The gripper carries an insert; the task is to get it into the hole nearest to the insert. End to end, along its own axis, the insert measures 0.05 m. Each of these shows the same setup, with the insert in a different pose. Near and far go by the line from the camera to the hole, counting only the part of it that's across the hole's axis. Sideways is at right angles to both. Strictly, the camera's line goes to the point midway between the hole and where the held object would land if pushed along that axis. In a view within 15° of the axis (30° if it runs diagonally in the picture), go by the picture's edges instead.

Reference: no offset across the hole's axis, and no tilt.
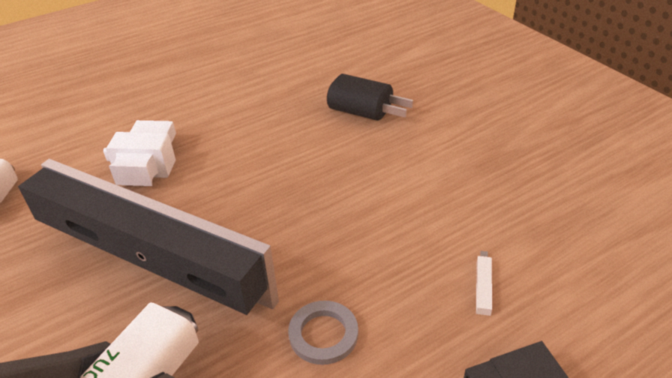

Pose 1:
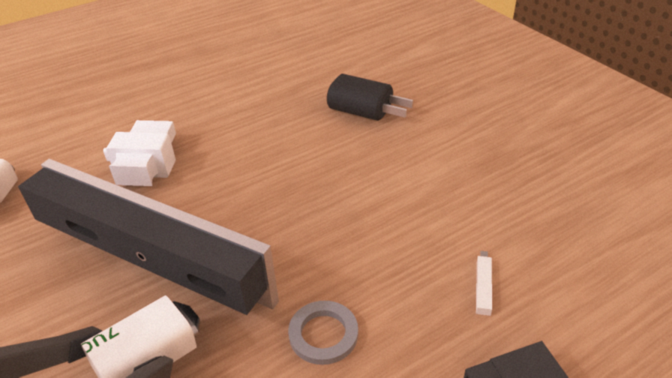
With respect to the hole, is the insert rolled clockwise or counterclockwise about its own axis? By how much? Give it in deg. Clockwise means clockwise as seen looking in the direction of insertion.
clockwise, 1°
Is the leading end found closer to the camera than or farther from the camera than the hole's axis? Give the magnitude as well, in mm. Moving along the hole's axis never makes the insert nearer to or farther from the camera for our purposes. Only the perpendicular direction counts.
farther, 7.3 mm
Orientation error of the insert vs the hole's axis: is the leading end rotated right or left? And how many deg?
right, 19°
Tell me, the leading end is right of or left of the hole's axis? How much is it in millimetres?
right, 4.2 mm
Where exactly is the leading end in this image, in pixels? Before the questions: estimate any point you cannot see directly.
[194, 313]

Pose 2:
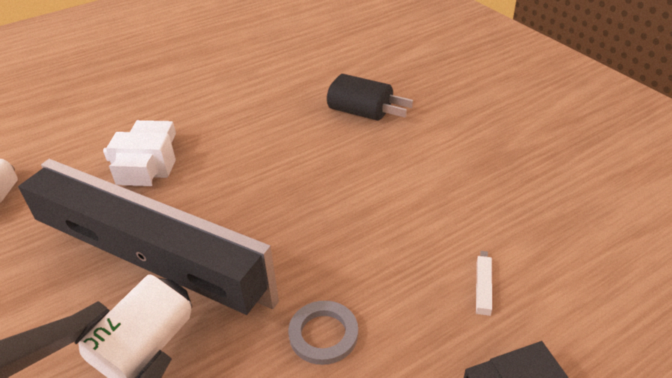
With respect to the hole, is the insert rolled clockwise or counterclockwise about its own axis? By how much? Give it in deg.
clockwise, 20°
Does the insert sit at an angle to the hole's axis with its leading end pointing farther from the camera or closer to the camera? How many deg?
0°
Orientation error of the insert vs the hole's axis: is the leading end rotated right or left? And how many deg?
right, 2°
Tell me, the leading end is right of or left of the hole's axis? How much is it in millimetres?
left, 9.8 mm
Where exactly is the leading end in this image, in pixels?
[178, 286]

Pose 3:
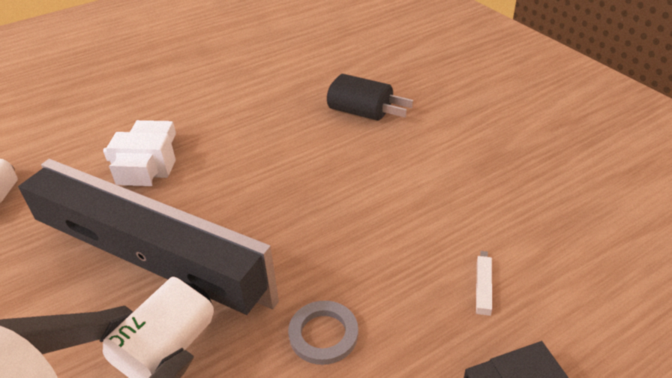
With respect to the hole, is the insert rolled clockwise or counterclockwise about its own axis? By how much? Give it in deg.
clockwise, 18°
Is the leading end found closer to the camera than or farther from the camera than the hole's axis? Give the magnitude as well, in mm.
farther, 2.7 mm
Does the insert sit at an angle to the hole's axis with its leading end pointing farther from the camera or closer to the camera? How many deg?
farther, 5°
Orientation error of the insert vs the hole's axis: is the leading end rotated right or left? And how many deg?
right, 3°
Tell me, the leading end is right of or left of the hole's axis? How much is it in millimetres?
left, 0.7 mm
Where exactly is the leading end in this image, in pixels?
[200, 290]

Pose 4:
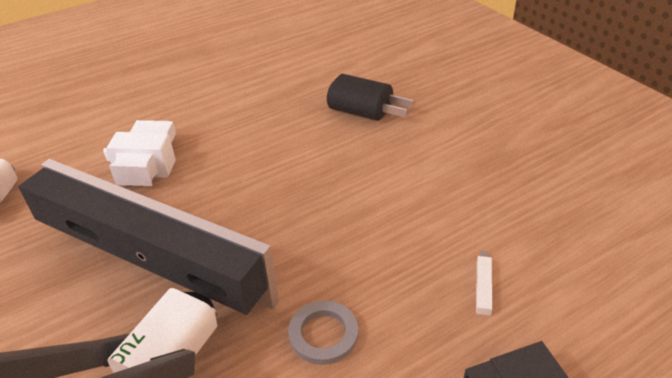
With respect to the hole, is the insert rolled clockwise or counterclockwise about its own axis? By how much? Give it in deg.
clockwise, 4°
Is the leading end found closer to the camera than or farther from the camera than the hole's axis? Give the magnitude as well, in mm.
farther, 2.9 mm
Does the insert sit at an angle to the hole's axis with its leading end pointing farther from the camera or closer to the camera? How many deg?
farther, 1°
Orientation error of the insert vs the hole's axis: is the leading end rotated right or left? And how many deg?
left, 1°
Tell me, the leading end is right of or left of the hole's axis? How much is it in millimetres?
right, 2.0 mm
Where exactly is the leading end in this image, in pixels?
[202, 296]

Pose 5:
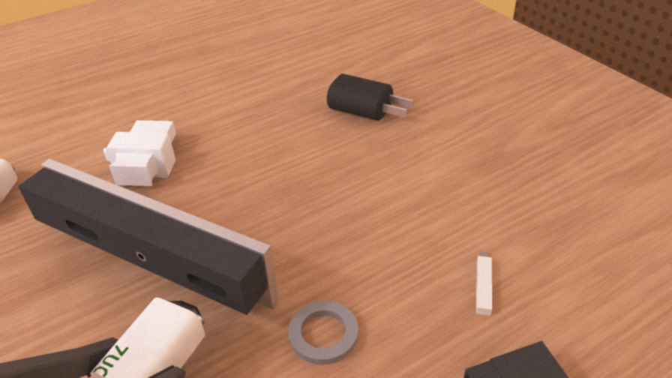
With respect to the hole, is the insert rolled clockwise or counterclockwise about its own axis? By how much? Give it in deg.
clockwise, 1°
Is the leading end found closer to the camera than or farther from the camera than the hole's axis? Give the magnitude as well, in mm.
closer, 0.1 mm
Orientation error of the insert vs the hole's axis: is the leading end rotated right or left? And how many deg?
left, 2°
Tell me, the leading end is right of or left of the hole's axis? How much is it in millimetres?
left, 0.1 mm
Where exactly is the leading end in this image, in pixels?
[189, 305]

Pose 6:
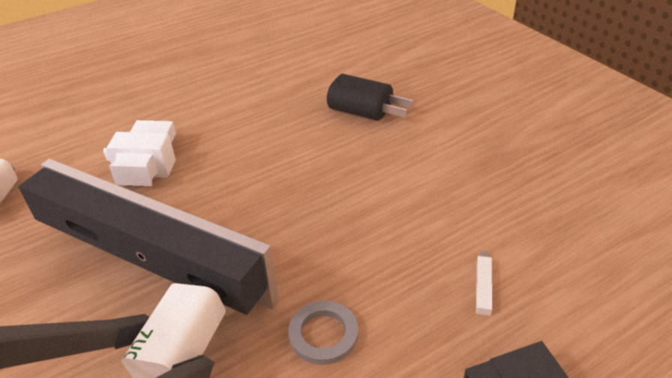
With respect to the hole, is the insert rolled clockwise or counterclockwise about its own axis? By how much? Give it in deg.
counterclockwise, 11°
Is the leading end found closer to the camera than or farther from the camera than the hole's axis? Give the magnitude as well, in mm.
farther, 0.1 mm
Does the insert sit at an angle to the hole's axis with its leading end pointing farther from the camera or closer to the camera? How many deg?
farther, 6°
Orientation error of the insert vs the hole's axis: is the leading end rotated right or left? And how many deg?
left, 9°
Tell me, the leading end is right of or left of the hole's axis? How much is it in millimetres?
0.0 mm
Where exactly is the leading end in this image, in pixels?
[205, 287]

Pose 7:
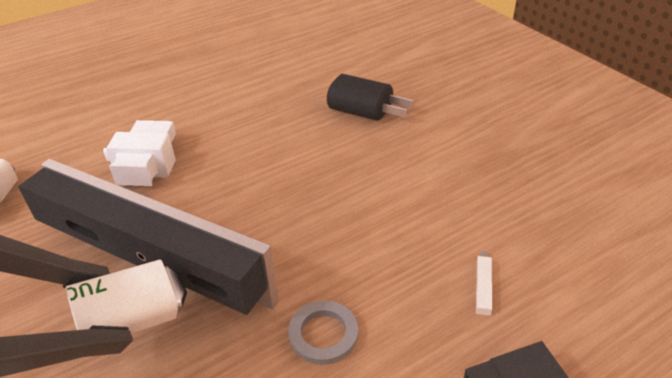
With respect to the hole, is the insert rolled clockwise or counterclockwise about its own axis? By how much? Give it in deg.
clockwise, 23°
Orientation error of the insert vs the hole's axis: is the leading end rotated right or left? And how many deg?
right, 31°
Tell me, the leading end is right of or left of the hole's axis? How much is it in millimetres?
left, 8.9 mm
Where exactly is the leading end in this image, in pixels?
[183, 284]
